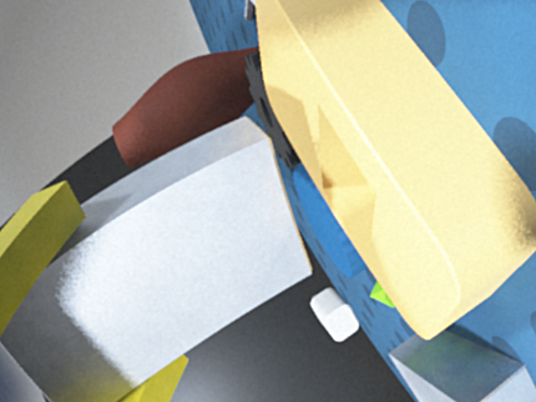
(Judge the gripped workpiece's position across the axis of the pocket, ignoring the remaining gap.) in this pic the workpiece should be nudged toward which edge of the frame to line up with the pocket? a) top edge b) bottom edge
b
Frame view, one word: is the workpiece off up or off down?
up
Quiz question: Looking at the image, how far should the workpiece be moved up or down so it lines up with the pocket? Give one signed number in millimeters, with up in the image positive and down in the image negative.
-8 mm
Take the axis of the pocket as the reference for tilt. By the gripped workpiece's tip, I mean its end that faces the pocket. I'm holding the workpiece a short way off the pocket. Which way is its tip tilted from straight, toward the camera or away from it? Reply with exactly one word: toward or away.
away
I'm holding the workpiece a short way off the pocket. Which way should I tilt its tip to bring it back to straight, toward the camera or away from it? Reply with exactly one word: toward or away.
toward
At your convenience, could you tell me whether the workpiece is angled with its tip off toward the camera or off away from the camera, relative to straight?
Away
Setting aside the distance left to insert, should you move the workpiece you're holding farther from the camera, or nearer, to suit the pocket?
Farther
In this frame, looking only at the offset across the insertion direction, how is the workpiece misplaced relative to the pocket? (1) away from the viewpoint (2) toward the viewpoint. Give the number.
2
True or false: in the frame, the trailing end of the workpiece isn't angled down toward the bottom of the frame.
True
